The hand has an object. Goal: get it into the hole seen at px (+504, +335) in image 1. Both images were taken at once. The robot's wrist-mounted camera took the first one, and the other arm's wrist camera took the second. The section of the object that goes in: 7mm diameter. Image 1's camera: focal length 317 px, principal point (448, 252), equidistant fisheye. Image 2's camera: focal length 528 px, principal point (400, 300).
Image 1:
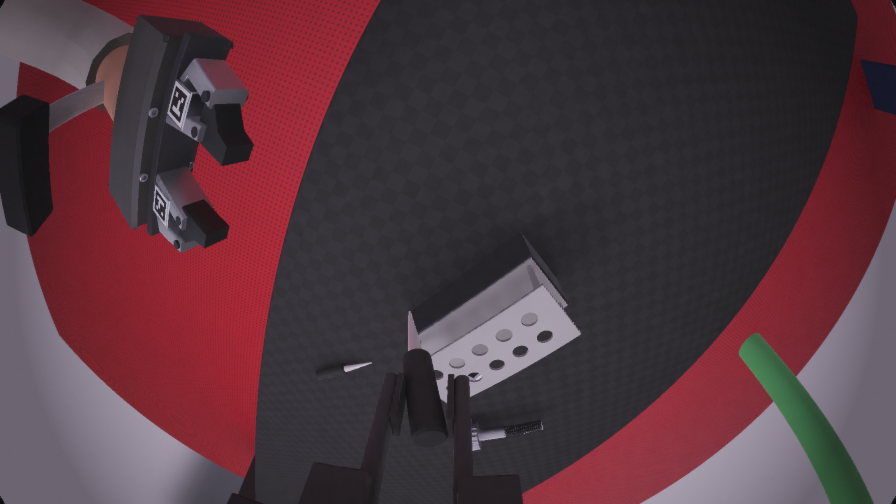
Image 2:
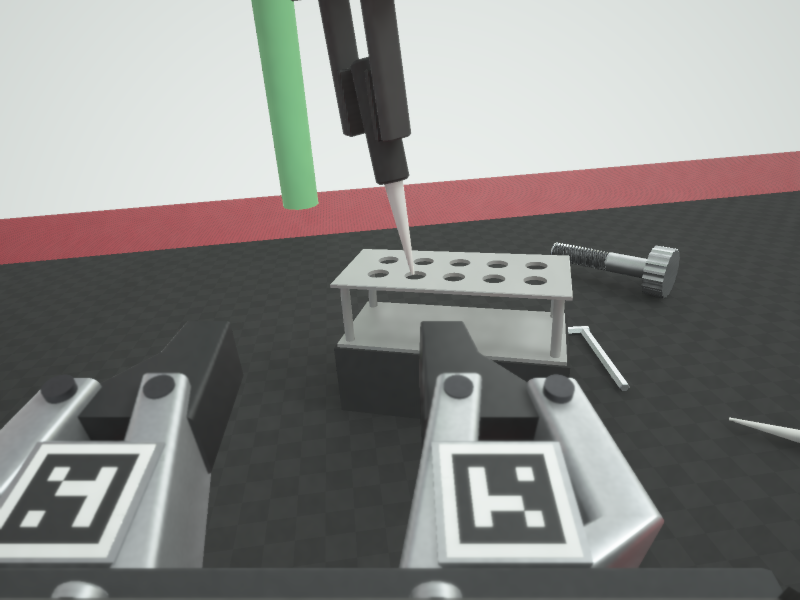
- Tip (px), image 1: (409, 312)
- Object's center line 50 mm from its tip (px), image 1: (420, 383)
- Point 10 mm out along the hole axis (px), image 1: (506, 345)
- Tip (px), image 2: (412, 274)
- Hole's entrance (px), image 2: (415, 275)
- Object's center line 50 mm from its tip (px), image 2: (384, 138)
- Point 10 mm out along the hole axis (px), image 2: (414, 257)
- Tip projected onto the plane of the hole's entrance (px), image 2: (416, 340)
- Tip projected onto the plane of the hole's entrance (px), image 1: (415, 282)

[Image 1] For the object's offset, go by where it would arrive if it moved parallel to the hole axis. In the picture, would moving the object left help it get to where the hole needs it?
No

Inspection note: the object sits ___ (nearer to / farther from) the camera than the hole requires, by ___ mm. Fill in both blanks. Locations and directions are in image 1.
Nearer to, 43.0 mm

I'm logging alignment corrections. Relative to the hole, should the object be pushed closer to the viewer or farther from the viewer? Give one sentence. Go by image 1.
It should be pushed farther from the viewer.

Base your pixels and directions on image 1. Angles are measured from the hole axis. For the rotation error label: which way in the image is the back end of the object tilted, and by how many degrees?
Right, 12°

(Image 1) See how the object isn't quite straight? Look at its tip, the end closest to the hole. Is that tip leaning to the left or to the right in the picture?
Left

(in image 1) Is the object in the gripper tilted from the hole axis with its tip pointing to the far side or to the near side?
Far side

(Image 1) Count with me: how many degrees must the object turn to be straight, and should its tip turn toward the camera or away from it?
2 degrees, toward the camera.

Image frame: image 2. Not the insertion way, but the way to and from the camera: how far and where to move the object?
68.8 mm farther from the camera
